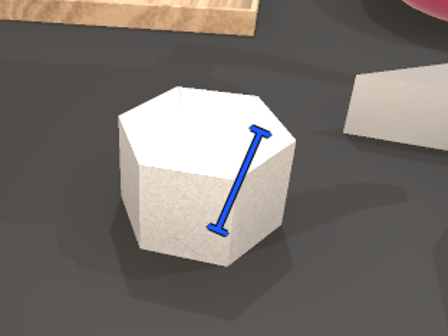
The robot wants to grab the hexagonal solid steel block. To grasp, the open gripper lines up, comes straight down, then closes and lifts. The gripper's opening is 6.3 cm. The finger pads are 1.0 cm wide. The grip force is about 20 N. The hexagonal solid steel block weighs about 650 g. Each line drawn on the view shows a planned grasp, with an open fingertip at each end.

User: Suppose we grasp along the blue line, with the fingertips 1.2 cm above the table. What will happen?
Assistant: A finger hits the hexagonal solid steel block on the way in.
